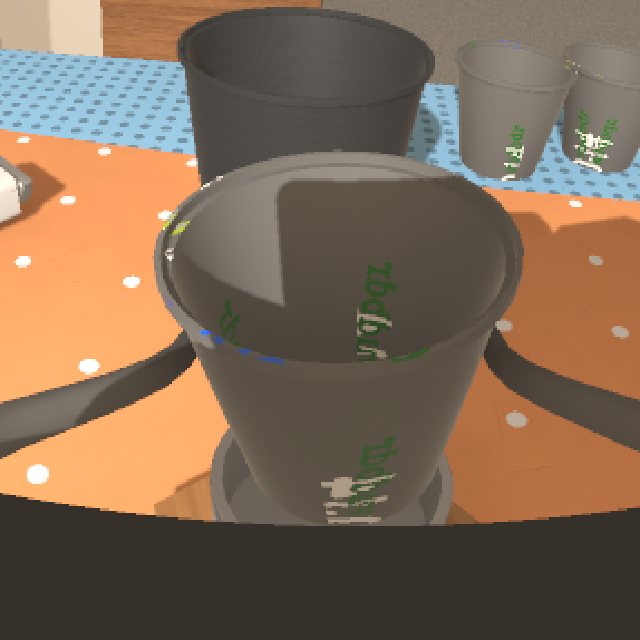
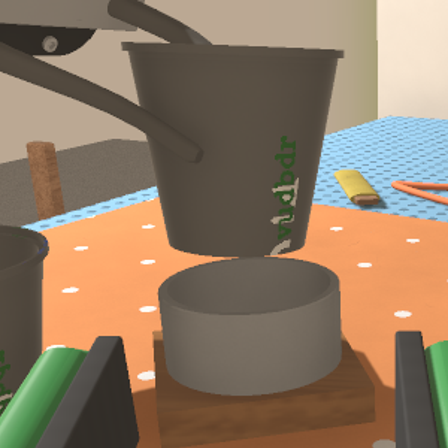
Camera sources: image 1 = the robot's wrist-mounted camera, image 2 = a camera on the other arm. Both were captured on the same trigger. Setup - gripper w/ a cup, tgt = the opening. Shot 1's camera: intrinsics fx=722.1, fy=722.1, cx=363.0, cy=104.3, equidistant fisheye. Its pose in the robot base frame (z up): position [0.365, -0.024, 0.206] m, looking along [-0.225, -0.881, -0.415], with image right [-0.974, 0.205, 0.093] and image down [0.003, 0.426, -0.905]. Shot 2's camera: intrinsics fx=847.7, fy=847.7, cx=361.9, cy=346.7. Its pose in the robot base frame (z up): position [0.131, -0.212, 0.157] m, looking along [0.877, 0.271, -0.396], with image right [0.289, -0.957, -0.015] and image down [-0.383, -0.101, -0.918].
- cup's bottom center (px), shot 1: x=343, y=448
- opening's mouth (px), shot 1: x=332, y=474
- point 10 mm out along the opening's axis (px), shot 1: x=335, y=446
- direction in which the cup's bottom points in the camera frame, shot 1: [0.00, 0.91, 0.41]
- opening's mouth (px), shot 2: x=249, y=283
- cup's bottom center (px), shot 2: x=237, y=242
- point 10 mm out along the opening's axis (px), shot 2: x=247, y=249
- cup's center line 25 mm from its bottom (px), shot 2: x=236, y=150
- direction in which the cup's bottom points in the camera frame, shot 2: [-0.03, 0.95, 0.32]
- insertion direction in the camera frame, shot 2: [0.02, 0.92, 0.40]
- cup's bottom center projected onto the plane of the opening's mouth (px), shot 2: x=240, y=283
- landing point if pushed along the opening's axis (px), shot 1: x=339, y=482
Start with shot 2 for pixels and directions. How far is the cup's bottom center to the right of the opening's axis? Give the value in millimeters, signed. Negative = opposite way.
-2.5
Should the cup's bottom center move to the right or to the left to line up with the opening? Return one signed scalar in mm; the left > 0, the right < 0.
-2.5
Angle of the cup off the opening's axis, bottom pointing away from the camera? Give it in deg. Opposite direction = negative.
-4
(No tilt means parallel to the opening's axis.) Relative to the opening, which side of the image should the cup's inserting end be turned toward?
Right
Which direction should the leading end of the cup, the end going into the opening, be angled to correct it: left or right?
right
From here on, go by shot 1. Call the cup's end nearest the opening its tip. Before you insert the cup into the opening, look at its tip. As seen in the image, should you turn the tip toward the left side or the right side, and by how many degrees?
The left side, 5 degrees
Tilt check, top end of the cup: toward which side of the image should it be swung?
Right
